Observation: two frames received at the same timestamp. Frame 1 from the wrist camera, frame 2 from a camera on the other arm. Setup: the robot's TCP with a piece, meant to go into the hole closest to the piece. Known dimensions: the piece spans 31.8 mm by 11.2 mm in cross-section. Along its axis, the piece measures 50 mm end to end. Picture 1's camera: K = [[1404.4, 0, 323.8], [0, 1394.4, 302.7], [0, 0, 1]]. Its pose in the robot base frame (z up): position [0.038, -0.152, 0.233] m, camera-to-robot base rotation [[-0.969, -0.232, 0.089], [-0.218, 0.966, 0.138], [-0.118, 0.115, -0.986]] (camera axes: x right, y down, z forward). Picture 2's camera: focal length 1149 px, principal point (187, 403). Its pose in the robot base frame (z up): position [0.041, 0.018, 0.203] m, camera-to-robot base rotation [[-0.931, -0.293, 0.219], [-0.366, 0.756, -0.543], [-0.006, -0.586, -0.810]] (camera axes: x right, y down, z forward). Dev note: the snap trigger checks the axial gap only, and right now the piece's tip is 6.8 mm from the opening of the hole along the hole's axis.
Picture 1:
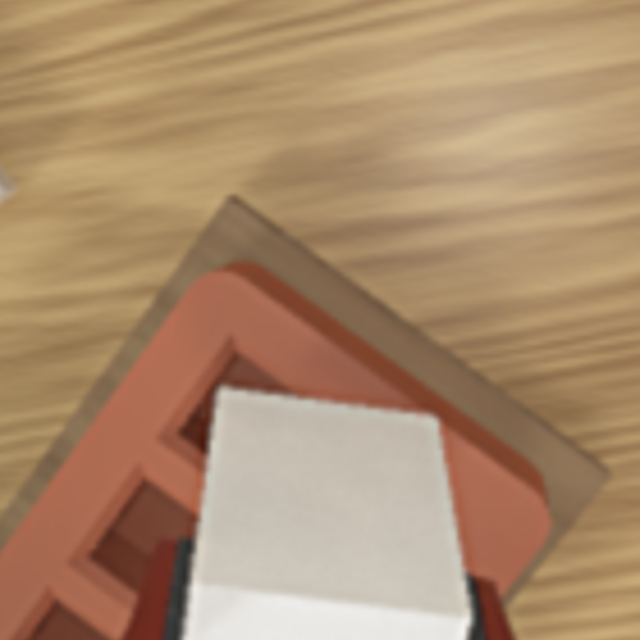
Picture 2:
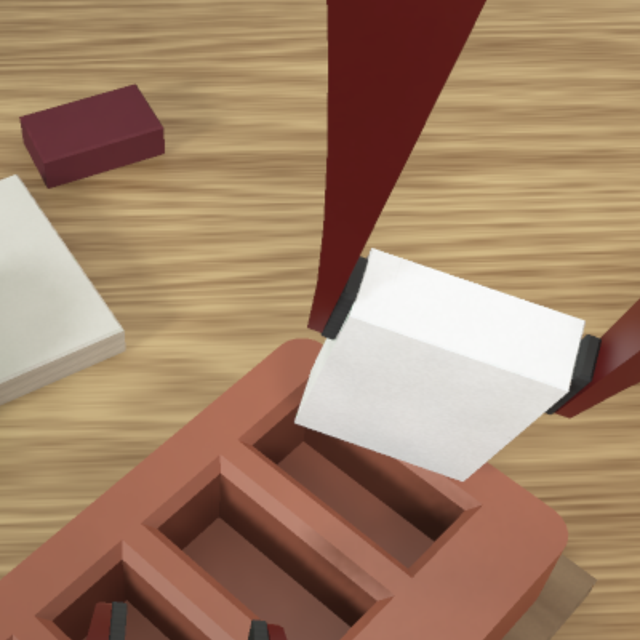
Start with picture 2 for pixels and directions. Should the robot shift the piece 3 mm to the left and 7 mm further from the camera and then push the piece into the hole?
Not yet. That move goes the wrong way. Tilt the piece's tail end 9° to the left and 16° further from the camera, pivoting on its tip. Twist it 26° clockwise, as seen from its tail end. Shift the piece 3 mm to the left and 7 mm nearer to the camera. Then push it straight in.
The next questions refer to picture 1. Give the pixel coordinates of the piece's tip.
(322, 435)
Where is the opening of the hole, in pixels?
(301, 466)
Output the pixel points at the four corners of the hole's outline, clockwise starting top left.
(234, 351), (432, 496), (368, 580), (173, 436)
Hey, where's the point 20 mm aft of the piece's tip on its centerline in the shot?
(323, 506)
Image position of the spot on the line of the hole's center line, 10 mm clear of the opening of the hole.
(292, 482)
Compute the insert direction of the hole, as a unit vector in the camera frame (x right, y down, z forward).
[0.12, -0.11, 0.99]
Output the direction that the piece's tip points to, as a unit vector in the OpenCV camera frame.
[-0.01, -0.39, 0.92]
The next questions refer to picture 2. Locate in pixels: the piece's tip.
(386, 424)
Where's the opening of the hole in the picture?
(357, 471)
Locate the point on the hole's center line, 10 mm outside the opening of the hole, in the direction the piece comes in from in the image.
(364, 440)
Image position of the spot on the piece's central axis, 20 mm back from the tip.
(414, 388)
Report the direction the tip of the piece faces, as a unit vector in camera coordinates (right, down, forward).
[-0.07, 0.32, 0.95]
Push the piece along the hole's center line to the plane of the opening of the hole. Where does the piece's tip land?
(381, 445)
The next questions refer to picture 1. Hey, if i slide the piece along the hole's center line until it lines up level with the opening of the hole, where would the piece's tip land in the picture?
(327, 426)
